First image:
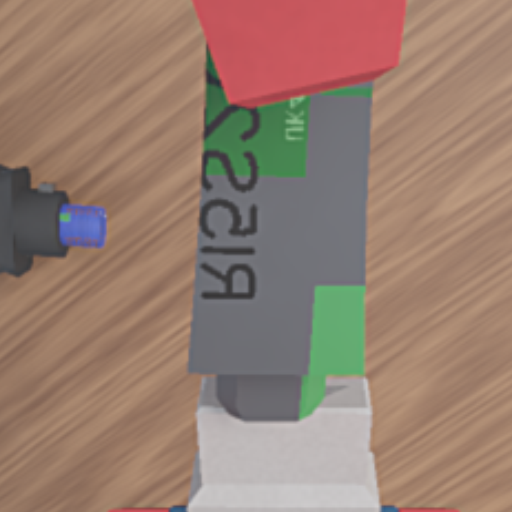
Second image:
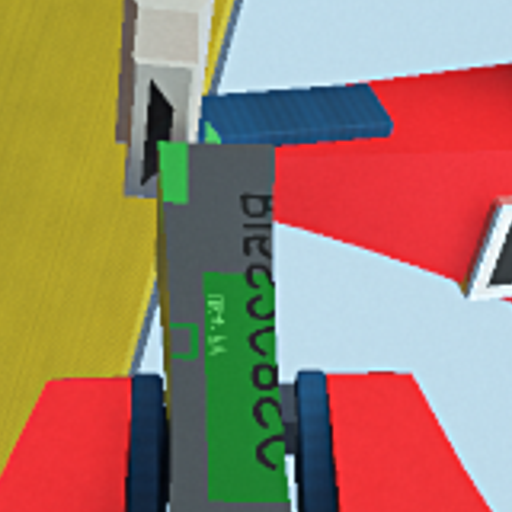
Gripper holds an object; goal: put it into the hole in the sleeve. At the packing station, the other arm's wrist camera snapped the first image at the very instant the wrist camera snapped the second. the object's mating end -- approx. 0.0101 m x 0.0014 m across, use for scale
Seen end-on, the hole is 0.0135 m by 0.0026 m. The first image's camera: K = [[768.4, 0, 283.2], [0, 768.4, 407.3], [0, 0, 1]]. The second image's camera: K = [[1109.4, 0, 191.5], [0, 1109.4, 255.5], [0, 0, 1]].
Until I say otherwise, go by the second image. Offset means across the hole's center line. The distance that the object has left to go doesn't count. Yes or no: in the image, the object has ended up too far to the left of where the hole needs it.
No
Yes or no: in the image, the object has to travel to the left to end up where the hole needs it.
Yes
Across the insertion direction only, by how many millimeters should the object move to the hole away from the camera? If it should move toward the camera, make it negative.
-1.7 mm
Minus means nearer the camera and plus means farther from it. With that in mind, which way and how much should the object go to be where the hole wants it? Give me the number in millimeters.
-1.7 mm
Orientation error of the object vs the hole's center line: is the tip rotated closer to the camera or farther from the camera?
farther
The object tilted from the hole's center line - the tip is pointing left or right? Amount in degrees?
1° left
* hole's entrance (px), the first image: (284, 392)
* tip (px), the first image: (270, 418)
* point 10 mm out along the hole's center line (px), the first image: (284, 303)
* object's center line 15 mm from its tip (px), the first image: (276, 274)
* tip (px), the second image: (210, 155)
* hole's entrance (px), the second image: (158, 135)
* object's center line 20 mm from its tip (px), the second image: (215, 288)
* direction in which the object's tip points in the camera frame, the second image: [-0.01, -0.64, 0.77]
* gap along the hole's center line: 0.7 mm
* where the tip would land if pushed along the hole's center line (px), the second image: (210, 150)
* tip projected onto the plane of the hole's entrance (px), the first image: (270, 424)
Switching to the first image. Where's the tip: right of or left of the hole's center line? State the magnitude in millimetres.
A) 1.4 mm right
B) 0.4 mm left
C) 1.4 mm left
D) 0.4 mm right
C
